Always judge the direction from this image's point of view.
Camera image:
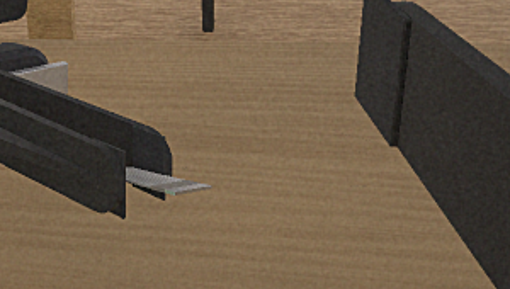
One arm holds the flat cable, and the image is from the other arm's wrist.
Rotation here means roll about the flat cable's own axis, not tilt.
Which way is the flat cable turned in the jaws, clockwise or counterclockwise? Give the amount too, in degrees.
10.9° clockwise
